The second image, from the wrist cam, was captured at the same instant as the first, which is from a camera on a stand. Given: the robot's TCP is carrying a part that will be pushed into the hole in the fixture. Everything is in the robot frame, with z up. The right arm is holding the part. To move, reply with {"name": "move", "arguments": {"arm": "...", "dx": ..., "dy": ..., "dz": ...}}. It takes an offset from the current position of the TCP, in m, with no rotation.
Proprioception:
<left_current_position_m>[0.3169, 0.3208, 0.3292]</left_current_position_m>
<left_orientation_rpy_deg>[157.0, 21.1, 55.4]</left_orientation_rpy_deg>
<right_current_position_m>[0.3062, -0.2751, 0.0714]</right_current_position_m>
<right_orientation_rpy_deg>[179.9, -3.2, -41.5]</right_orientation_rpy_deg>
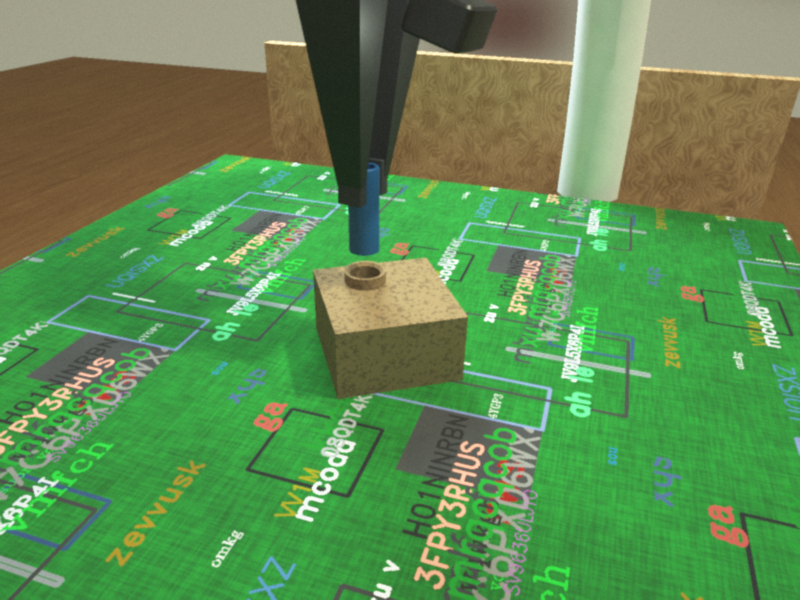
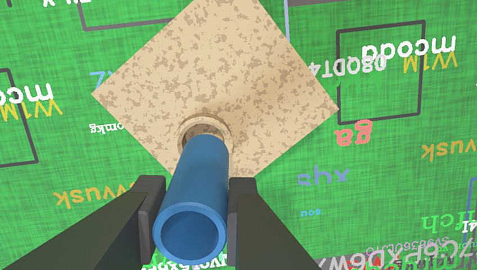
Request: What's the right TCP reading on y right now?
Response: -0.2751
